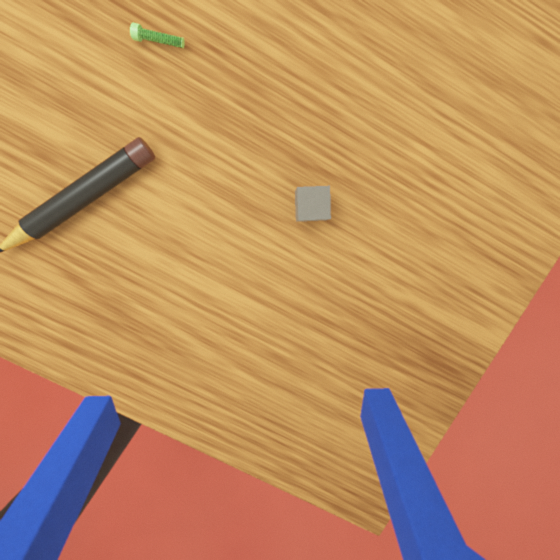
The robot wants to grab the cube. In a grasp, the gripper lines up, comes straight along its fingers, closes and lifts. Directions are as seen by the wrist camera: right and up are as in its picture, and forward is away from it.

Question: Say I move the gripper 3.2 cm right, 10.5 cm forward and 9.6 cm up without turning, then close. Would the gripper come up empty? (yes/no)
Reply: yes

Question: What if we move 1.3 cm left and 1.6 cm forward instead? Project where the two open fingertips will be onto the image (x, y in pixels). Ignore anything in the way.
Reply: (101, 392) and (314, 387)

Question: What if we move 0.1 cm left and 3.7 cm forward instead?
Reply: (156, 376) and (337, 371)

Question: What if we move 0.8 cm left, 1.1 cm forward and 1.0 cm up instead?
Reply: (107, 369) and (330, 363)

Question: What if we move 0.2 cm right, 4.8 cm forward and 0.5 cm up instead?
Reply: (172, 357) and (341, 353)

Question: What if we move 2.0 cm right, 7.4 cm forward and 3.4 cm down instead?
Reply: (221, 421) and (365, 416)

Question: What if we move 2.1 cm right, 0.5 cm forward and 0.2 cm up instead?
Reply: (189, 397) and (423, 391)

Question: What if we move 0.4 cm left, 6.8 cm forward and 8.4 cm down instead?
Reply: (173, 523) and (323, 517)

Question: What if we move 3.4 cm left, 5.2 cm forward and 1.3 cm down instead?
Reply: (98, 394) and (263, 390)
